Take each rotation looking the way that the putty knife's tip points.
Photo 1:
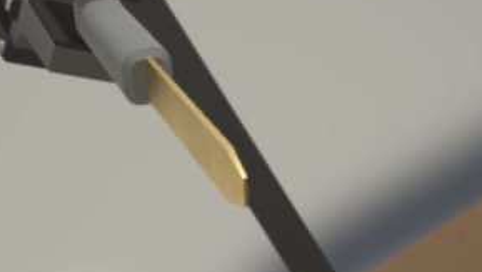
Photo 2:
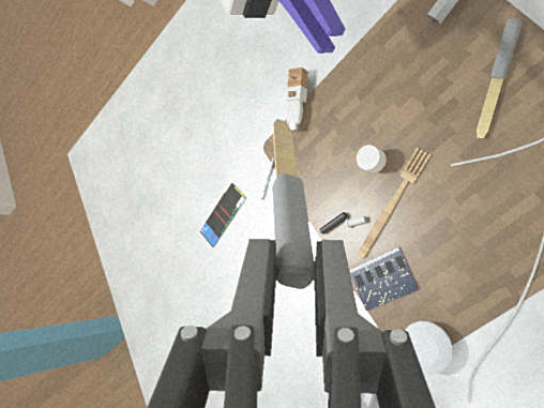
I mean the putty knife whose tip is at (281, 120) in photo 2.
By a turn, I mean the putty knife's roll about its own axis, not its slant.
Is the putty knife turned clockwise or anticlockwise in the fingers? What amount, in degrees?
22° clockwise
